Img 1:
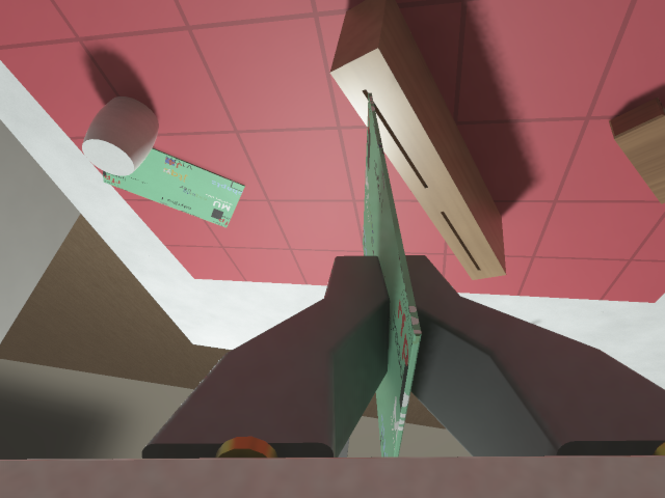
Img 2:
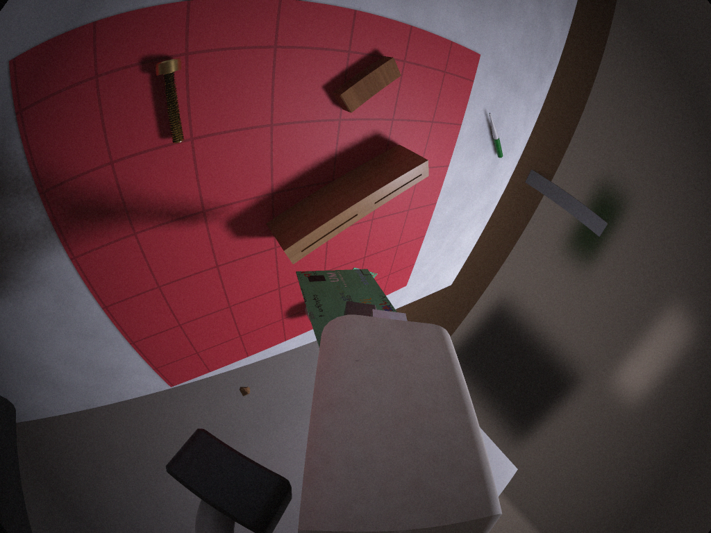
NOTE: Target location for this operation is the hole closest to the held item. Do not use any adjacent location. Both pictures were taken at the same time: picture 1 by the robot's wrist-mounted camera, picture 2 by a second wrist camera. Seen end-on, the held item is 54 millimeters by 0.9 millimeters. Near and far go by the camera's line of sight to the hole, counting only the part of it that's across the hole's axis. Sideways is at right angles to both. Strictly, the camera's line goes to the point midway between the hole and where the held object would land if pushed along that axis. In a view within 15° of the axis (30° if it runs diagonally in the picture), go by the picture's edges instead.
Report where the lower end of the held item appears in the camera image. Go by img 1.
[366, 176]

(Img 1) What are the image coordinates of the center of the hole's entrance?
[398, 144]

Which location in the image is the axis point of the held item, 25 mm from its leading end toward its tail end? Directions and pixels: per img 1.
[372, 222]

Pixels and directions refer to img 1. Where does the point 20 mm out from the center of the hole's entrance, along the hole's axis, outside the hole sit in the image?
[394, 182]

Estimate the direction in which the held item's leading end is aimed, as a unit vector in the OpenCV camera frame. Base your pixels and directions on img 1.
[0.00, -0.64, 0.77]

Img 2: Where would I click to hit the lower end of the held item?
[333, 270]

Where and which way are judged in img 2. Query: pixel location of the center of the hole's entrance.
[329, 232]

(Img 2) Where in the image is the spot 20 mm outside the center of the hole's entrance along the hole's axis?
[343, 246]

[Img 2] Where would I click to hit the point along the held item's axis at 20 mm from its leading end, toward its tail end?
[341, 286]

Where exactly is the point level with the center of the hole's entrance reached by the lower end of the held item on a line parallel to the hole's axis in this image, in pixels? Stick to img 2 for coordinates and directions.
[312, 244]

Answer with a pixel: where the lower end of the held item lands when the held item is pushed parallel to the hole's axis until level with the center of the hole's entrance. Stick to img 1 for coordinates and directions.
[376, 112]

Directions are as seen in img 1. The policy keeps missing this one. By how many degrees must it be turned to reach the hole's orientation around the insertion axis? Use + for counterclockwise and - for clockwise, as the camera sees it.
31°

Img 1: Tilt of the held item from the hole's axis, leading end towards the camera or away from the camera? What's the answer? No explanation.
Away

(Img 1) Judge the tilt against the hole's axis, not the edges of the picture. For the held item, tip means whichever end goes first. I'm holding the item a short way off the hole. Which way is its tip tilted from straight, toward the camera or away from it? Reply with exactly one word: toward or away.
away

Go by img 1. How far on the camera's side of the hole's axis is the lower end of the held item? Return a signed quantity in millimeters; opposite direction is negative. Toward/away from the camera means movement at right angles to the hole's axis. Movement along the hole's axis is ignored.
14.2
